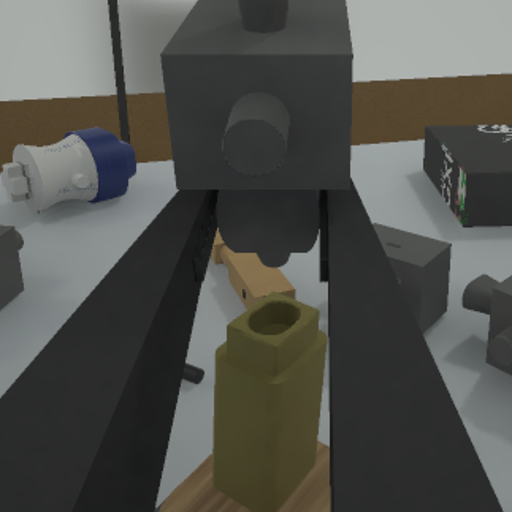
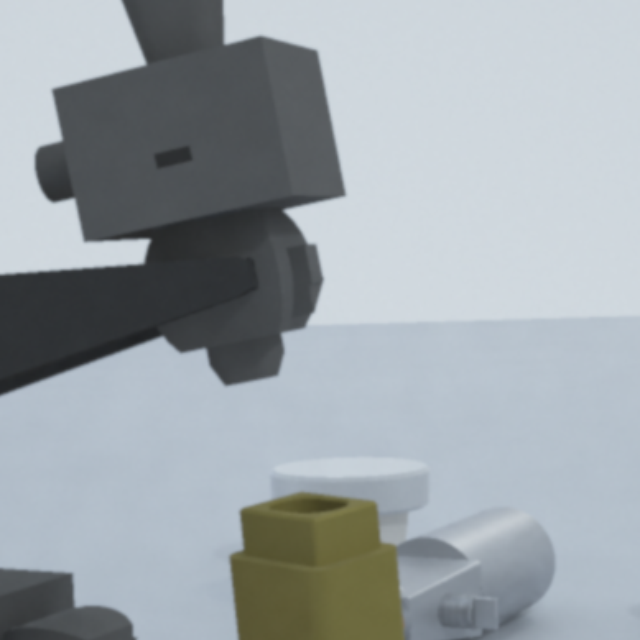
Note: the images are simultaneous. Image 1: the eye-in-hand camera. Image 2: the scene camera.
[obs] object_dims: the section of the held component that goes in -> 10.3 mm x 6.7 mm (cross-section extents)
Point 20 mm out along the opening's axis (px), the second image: (292, 355)

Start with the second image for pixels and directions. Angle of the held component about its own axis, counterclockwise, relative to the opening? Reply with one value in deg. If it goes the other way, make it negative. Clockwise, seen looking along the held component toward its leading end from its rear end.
31

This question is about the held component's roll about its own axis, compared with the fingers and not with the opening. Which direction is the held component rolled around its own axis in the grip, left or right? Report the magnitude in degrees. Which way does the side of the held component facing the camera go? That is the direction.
0 deg
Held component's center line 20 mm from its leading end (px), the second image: (221, 231)
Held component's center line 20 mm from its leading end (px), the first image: (270, 153)
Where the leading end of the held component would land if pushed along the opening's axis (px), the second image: (264, 505)
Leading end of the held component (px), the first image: (275, 254)
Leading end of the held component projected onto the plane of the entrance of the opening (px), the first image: (270, 336)

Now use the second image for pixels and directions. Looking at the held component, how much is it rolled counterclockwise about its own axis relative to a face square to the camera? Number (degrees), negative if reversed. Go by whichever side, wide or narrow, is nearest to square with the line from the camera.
-19
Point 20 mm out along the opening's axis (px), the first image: (280, 223)

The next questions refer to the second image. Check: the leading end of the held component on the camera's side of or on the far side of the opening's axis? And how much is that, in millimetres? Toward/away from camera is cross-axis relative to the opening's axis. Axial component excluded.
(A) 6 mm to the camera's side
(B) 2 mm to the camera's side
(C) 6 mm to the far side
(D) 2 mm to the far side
D
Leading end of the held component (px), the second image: (251, 381)

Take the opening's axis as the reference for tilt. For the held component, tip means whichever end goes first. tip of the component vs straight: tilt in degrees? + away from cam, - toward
-7°

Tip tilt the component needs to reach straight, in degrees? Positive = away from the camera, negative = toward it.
+7°

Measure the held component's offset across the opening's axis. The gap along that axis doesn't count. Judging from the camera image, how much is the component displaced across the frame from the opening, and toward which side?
6 mm toward the left

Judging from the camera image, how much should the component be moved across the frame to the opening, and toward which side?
6 mm toward the right
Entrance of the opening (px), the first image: (274, 316)
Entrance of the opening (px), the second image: (307, 504)

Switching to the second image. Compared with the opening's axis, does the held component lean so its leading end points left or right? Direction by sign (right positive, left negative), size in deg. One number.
6

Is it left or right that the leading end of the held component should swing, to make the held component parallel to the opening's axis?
Left
